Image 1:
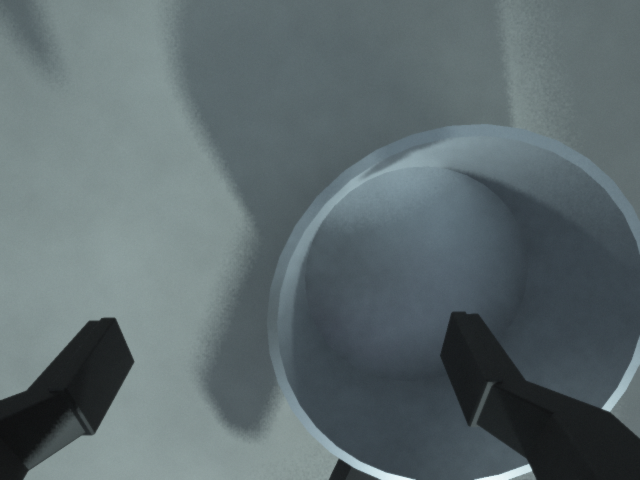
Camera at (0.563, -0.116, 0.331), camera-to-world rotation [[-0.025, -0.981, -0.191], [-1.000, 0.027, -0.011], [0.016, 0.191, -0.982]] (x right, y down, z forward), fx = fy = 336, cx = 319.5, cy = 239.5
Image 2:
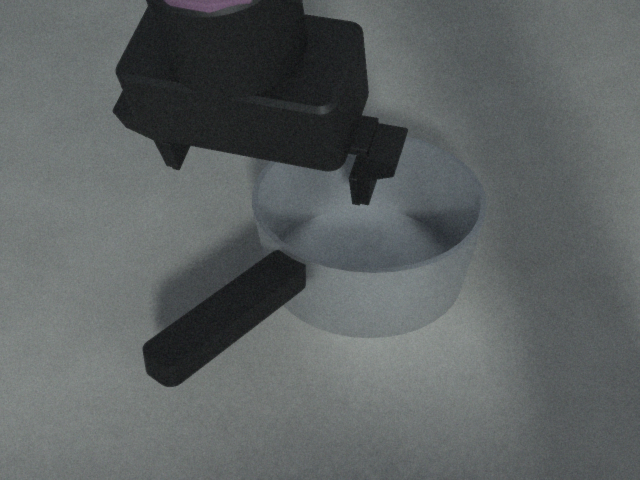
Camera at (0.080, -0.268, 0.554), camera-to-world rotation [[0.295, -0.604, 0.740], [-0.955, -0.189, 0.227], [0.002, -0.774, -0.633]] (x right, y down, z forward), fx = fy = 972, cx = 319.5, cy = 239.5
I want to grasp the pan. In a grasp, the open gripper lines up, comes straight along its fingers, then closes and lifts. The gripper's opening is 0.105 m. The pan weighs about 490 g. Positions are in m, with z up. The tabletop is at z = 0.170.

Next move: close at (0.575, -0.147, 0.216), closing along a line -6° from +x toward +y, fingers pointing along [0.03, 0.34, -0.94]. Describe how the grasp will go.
It swings in the fingers, since they grip too far from its center of mass.
